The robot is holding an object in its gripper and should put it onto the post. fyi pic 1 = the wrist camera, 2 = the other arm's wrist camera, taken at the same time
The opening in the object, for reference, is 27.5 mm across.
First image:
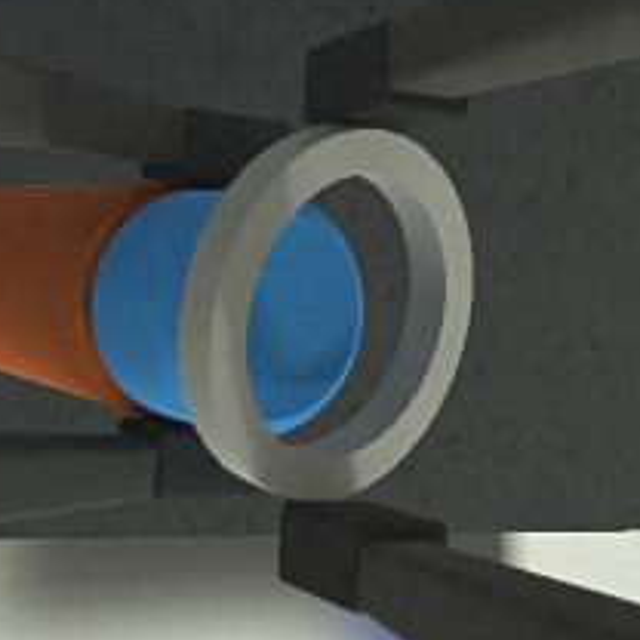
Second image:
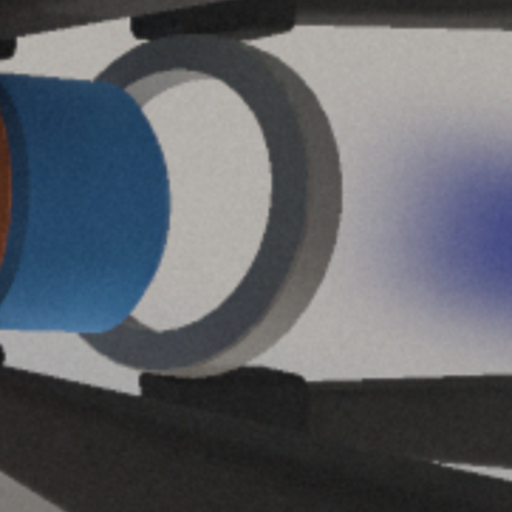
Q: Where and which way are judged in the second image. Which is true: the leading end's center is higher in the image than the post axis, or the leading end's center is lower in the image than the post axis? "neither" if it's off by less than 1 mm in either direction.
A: higher
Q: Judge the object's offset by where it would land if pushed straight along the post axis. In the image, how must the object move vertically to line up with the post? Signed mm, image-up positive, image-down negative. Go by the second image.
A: -1 mm
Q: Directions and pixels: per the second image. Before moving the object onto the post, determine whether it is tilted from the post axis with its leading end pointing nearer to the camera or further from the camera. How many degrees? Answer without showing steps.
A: nearer, 13 deg
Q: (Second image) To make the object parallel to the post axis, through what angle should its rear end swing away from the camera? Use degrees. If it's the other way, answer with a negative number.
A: -13
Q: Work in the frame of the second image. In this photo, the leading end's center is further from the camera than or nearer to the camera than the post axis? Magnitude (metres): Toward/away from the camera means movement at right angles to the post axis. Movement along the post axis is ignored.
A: further, 0.001 m
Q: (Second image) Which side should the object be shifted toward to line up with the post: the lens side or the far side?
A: the lens side
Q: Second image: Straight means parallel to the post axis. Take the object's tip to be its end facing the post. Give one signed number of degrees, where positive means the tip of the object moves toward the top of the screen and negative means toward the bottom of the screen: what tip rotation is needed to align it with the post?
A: -7
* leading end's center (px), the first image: [317, 308]
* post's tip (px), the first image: [272, 315]
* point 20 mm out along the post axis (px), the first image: [393, 333]
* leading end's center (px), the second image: [158, 198]
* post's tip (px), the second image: [106, 207]
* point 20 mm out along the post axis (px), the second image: [270, 217]
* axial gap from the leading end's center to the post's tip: 0.007 m
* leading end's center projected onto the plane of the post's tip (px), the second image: [102, 194]
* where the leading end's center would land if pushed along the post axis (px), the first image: [280, 303]
